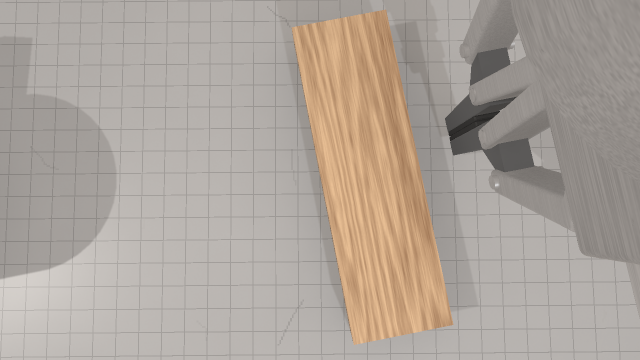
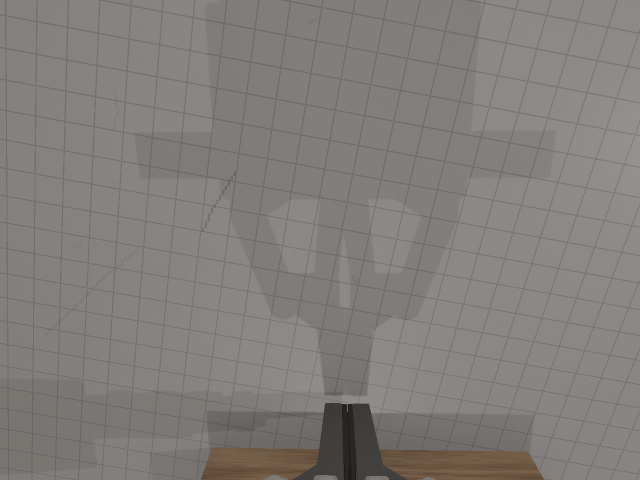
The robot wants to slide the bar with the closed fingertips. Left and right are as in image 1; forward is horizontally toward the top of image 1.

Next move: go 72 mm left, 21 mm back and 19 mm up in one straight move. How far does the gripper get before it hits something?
About 19 mm
